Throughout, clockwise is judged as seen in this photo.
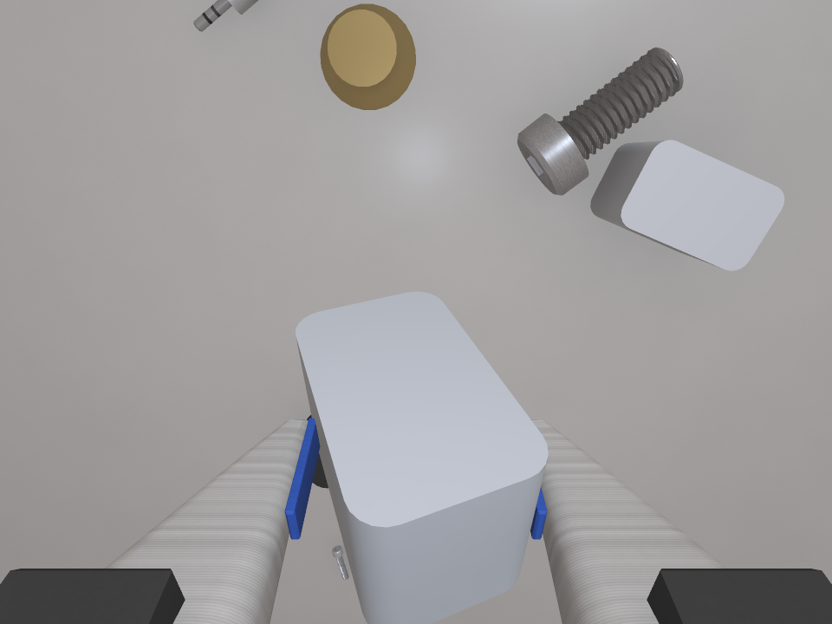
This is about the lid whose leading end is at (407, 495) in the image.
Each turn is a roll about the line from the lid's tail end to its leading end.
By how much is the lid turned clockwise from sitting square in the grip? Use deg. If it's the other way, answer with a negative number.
-21

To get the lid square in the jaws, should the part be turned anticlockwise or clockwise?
clockwise

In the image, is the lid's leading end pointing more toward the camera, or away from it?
away
